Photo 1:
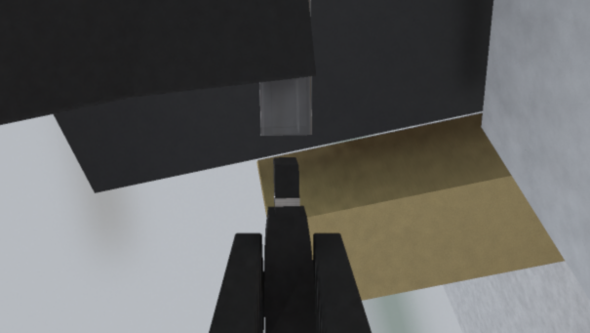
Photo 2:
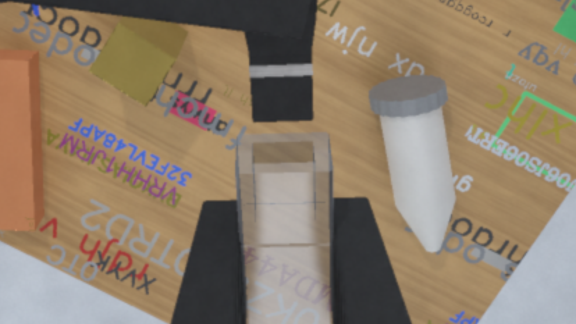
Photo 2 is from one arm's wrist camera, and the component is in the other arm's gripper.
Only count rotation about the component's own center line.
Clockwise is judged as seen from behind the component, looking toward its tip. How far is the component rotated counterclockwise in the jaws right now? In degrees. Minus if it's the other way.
-2

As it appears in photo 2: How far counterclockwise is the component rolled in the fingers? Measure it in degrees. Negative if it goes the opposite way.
-2

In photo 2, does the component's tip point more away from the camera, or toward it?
Away
